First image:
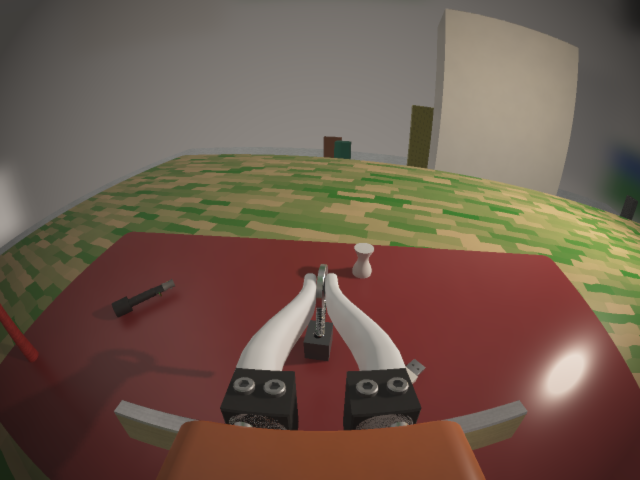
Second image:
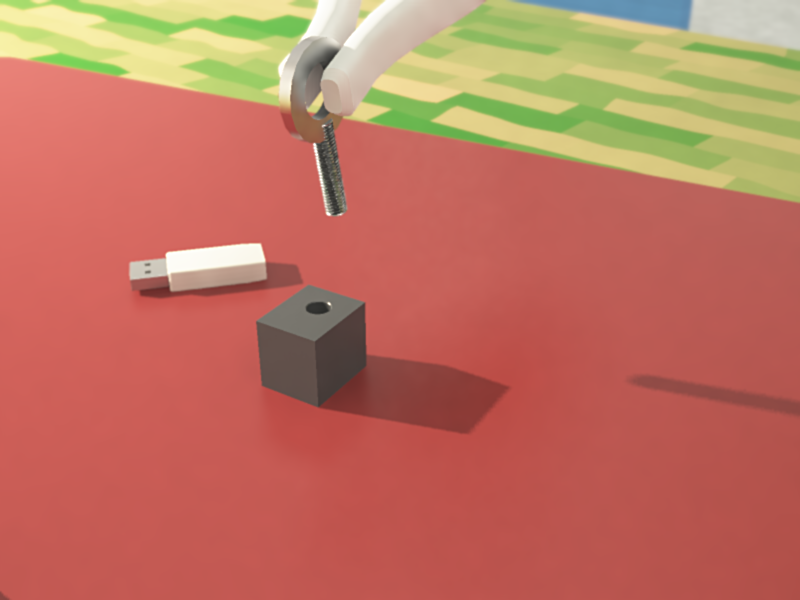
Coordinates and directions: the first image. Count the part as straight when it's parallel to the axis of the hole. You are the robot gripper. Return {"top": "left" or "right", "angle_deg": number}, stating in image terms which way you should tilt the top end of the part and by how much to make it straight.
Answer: {"top": "left", "angle_deg": 2}
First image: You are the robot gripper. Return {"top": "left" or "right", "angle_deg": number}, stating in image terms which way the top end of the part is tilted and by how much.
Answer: {"top": "right", "angle_deg": 2}
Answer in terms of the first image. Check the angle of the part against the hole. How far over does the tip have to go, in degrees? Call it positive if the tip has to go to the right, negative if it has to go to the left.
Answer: +2°
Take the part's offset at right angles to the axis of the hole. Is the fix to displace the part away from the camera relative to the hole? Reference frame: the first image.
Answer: Yes
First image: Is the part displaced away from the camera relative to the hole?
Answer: No
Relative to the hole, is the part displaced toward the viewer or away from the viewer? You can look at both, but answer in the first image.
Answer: Toward the viewer
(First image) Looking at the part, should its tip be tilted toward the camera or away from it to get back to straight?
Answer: away
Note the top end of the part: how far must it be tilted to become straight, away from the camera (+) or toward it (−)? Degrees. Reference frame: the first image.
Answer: -10°
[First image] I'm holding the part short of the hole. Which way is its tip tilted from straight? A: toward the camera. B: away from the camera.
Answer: A
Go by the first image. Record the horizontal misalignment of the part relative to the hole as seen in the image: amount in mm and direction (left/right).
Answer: 1.5 mm right
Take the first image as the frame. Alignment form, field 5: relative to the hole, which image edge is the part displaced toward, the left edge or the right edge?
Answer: Right edge
